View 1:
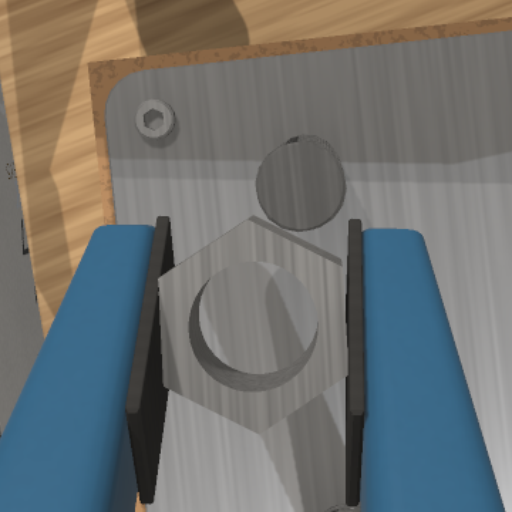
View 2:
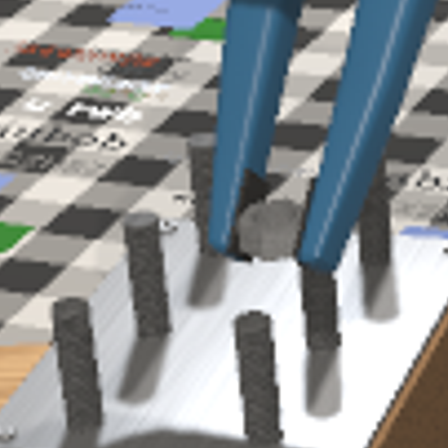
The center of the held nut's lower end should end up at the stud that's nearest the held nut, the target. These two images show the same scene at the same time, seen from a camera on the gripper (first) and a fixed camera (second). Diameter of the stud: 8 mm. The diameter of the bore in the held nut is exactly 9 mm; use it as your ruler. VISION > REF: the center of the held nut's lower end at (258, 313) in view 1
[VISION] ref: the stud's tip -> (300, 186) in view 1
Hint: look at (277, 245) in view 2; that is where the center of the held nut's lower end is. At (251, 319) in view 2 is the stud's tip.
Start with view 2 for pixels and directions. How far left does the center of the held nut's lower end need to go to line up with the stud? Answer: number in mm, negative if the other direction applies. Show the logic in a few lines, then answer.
Leading end at (277, 245), stud at (251, 319)
Gap along the axis ≈ 12.6 mm
Pushed straight on, it lands at (283, 301)
Its miss has a component of 33.0 px right
Scale that way ≈ 5.08 px/mm
Offset = 33.0 / 5.08 = 6.5 mm
Final answer: 6.5
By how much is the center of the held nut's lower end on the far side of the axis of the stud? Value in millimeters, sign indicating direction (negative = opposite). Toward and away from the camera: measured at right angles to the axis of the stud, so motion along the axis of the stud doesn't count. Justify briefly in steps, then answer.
Leading end at (277, 245), stud at (251, 319)
Gap along the axis ≈ 12.6 mm
Pushed straight on, it lands at (283, 301)
Its miss has a component of 14.9 px to the far side
Scale that way ≈ 2.31 px/mm
Offset = 14.9 / 2.31 = 6.5 mm
Final answer: 6.5
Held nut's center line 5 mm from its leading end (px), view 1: (255, 322)
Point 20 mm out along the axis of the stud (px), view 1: (294, 205)
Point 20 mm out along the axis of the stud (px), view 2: (242, 229)
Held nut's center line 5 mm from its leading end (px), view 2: (275, 223)
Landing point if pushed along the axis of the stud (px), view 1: (267, 288)
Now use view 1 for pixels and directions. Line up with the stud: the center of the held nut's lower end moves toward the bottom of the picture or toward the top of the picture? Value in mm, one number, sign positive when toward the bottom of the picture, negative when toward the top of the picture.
-8.7
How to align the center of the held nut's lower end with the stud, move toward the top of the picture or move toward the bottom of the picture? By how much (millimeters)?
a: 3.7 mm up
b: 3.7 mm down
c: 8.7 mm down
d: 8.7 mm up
d
